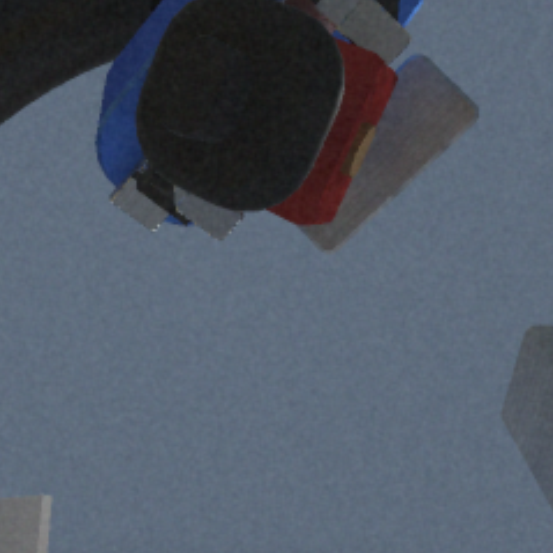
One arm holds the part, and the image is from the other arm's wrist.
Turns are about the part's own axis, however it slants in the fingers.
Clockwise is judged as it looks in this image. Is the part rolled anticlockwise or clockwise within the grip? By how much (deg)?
20 degrees anticlockwise
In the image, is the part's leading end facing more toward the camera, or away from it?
Toward
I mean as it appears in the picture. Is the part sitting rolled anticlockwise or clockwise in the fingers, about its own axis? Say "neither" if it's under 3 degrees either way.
Anticlockwise
